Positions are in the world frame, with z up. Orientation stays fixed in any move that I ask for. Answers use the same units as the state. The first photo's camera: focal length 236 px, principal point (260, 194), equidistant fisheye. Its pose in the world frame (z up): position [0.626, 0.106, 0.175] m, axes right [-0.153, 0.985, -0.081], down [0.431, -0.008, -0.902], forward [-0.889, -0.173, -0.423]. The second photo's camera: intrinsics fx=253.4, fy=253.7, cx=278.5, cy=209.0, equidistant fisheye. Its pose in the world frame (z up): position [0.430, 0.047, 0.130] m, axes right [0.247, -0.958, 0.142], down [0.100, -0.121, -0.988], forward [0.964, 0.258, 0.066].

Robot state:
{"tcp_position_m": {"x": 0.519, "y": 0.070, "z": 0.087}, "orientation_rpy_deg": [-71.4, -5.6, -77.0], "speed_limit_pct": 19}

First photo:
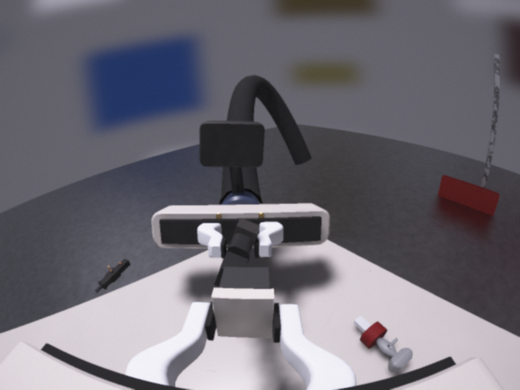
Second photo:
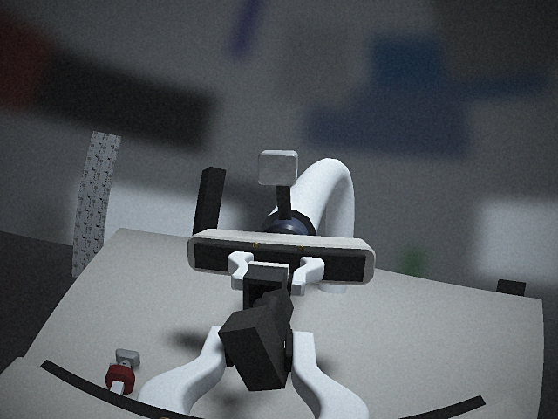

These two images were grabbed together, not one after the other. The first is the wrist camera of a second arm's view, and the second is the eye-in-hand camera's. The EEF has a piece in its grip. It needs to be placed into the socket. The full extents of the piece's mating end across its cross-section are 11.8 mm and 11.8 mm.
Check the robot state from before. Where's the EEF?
{"x": 0.519, "y": 0.070, "z": 0.087}
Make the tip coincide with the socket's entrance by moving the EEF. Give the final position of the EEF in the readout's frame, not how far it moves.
{"x": 0.519, "y": 0.079, "z": 0.086}
